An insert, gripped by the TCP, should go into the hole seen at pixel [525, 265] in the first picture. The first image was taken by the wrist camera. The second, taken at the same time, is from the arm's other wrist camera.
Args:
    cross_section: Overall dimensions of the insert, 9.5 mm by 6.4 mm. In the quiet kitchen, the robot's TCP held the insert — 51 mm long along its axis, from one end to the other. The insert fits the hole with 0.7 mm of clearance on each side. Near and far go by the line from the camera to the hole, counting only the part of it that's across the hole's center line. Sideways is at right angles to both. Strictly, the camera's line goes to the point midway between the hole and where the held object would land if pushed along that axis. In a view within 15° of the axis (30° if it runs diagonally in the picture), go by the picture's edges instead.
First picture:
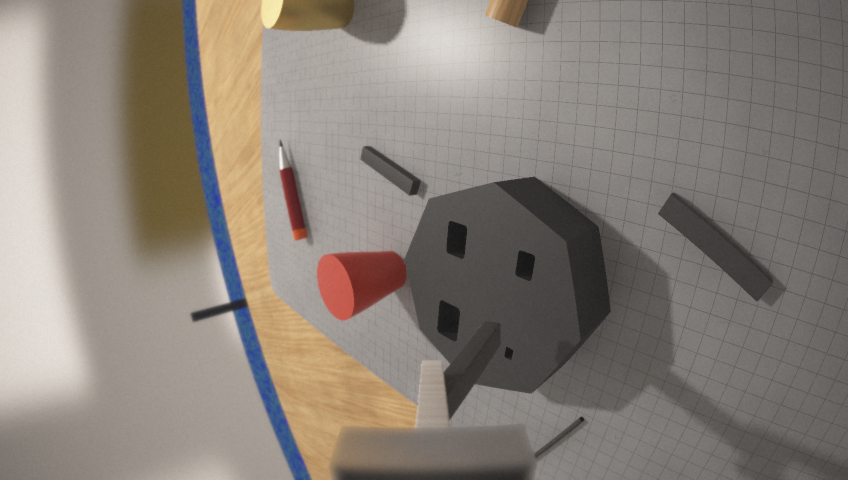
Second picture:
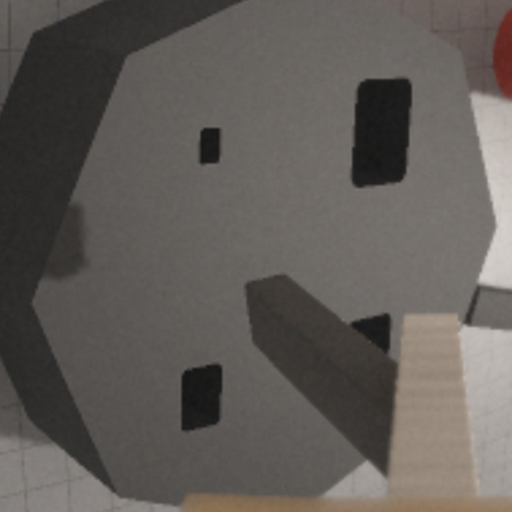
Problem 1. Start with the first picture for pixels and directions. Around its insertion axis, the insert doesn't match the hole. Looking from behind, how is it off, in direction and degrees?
Counter-clockwise by 10°
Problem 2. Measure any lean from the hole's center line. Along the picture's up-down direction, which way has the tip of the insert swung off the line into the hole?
Upward
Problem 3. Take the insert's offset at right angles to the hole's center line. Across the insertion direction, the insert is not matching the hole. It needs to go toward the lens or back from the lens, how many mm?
Toward the lens, 13.3 mm.
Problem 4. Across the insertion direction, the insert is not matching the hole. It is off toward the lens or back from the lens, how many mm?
Back from the lens, 13.3 mm.
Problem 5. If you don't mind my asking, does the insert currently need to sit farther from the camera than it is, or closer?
closer
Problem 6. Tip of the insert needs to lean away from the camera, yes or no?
No
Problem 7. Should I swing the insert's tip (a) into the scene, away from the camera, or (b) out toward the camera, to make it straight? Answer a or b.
b
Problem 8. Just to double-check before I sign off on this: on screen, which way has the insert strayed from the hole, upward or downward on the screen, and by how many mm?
Downward, 16.7 mm
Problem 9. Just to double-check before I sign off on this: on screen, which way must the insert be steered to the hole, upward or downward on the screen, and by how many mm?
Upward, 16.7 mm
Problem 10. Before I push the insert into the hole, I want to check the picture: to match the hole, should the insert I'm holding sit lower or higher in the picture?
higher
